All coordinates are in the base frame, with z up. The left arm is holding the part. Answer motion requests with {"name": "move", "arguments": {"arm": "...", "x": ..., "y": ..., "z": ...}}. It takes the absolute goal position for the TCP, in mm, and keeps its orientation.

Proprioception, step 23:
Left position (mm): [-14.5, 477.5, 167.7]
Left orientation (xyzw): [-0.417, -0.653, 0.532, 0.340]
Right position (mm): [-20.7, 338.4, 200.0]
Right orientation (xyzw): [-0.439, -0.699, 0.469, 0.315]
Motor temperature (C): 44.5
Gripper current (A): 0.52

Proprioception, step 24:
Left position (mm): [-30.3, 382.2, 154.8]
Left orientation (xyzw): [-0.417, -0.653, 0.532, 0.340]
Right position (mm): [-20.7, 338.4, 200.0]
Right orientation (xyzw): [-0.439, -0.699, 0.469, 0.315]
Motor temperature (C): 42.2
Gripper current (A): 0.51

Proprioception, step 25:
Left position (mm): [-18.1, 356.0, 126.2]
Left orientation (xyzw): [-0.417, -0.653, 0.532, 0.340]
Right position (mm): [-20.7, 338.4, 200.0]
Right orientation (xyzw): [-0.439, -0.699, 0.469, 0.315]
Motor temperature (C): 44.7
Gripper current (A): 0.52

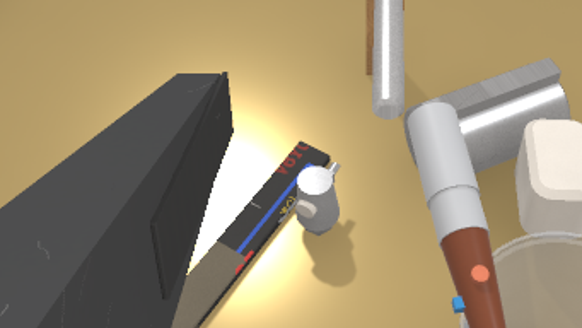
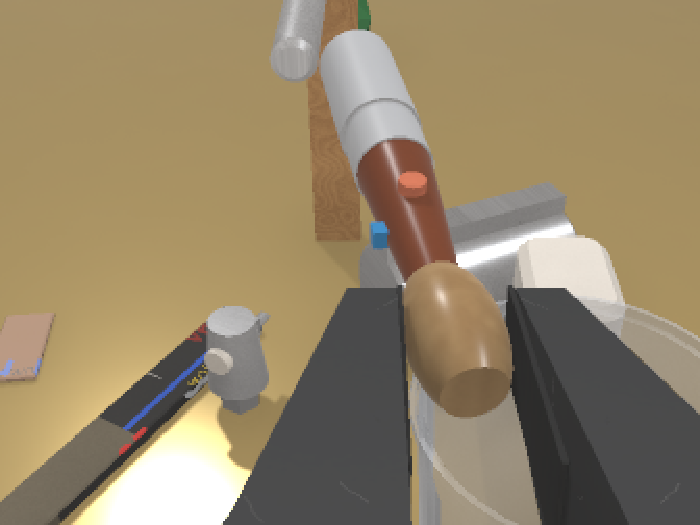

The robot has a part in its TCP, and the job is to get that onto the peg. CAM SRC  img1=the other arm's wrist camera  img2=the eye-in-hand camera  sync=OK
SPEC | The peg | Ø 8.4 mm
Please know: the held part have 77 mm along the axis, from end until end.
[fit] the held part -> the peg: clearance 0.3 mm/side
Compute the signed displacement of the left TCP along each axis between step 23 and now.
[-3.6, -121.5, -41.5]
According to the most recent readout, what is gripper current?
0.52 A
